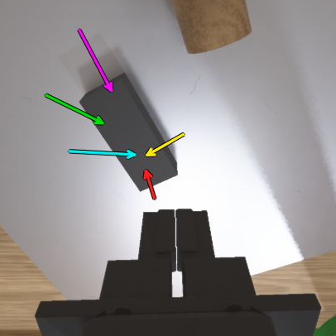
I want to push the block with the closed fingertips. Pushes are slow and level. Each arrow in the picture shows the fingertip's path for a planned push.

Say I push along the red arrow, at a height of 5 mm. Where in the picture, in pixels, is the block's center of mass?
[132, 135]

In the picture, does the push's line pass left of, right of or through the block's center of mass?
Through it

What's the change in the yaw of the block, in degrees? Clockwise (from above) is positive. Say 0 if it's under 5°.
0
